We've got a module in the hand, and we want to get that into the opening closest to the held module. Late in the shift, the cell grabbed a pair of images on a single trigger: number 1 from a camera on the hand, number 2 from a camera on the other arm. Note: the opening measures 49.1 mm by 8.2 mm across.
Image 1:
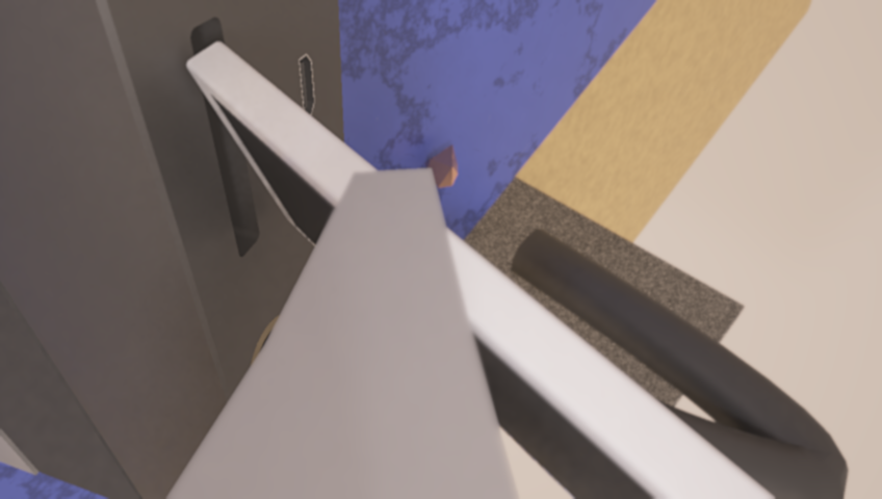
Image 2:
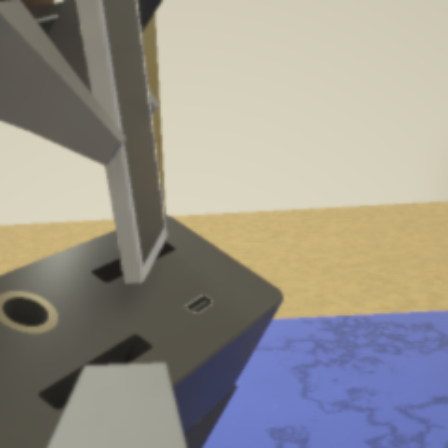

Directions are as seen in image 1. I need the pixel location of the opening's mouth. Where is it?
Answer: (231, 153)
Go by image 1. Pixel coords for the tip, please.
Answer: (259, 146)
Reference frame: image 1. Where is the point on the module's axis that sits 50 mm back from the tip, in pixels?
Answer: (436, 309)
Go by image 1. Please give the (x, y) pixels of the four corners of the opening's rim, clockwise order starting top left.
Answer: (188, 30), (219, 14), (260, 237), (240, 260)
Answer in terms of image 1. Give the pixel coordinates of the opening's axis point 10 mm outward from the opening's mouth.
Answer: (278, 165)
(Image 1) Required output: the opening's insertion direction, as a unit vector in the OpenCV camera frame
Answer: [-0.95, -0.25, 0.16]
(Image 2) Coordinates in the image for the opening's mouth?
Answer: (136, 259)
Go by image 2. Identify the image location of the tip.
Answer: (147, 258)
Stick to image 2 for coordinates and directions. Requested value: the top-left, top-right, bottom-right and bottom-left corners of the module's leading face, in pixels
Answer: (152, 237), (166, 236), (142, 283), (126, 284)
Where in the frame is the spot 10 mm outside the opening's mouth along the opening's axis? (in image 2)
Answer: (144, 237)
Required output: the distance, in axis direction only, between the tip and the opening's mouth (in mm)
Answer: 3 mm
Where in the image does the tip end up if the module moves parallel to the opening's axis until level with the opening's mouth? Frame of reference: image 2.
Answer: (144, 266)
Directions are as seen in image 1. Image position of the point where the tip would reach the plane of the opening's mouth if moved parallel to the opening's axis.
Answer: (244, 142)
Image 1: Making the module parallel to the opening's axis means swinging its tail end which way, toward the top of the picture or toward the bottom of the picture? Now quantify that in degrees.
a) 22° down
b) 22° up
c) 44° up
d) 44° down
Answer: b
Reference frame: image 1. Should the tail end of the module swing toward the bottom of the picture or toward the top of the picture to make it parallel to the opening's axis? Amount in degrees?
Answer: Up, 22°
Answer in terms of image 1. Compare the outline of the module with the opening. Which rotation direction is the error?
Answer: Counterclockwise
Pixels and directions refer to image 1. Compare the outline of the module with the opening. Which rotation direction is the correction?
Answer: Clockwise
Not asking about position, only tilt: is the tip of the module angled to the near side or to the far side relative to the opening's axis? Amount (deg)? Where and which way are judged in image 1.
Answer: Far side, 19°
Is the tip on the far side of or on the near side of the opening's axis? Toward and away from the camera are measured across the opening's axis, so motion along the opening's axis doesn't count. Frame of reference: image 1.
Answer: Far side
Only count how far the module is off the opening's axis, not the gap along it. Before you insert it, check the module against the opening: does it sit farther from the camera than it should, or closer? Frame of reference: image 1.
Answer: Farther
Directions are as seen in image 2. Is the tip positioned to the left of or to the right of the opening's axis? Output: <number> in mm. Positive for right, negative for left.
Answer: 4
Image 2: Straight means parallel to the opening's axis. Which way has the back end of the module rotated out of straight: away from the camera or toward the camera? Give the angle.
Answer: Away from the camera, 6°
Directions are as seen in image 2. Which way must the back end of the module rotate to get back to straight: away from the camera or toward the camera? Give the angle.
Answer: Toward the camera, 6°
